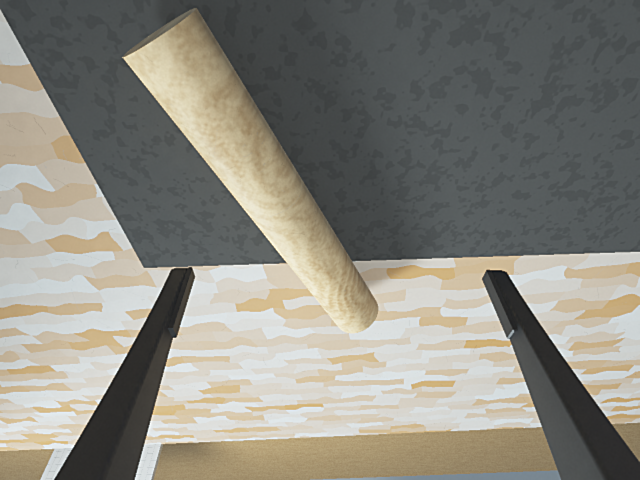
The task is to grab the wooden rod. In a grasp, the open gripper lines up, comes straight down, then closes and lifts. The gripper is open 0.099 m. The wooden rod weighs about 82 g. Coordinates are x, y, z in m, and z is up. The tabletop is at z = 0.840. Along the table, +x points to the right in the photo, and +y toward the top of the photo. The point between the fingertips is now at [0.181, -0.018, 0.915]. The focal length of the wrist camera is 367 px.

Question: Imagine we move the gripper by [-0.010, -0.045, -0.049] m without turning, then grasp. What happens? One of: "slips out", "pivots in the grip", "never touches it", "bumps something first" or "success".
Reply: slips out

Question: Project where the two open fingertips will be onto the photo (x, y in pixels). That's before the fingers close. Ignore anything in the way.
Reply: [217, 258] and [406, 259]
